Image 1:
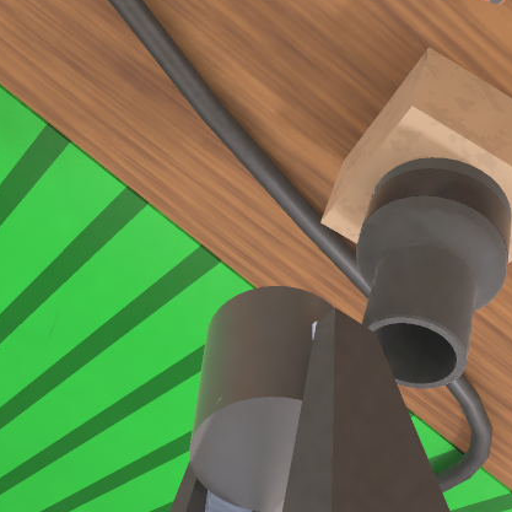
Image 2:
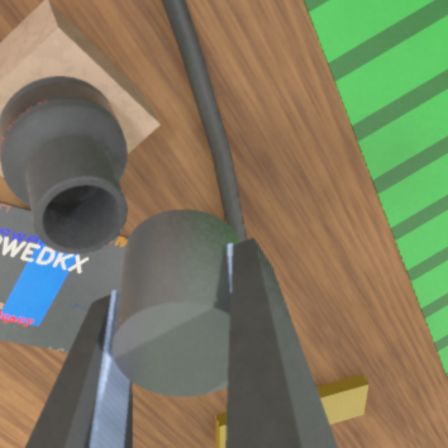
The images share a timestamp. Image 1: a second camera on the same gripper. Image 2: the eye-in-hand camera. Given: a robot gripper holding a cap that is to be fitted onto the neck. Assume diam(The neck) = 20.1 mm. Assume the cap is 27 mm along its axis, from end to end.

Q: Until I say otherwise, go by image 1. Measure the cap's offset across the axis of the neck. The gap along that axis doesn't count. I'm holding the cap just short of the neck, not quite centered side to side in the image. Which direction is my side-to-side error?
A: Leftward.

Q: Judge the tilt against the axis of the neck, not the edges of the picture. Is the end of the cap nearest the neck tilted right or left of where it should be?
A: left

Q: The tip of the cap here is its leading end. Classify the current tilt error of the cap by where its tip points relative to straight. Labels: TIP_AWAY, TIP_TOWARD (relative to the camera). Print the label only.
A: TIP_AWAY

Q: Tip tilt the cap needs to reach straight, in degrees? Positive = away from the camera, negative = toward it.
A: -11.1°

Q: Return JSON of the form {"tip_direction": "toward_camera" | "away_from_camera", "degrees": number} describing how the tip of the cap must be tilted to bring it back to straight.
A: {"tip_direction": "toward_camera", "degrees": 11.1}
